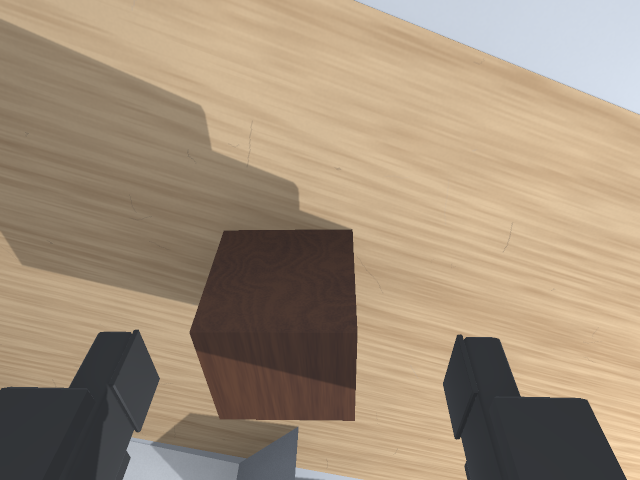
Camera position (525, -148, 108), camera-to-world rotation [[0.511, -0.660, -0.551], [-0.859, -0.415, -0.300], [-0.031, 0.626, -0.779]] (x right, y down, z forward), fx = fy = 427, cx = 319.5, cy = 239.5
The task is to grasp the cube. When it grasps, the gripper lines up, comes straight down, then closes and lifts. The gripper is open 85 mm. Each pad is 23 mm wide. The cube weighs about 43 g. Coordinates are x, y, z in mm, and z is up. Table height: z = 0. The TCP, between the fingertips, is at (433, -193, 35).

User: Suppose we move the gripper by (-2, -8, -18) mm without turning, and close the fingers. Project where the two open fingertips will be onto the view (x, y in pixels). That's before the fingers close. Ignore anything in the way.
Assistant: (190, 319) and (452, 323)

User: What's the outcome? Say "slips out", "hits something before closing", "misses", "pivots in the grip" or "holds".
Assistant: holds
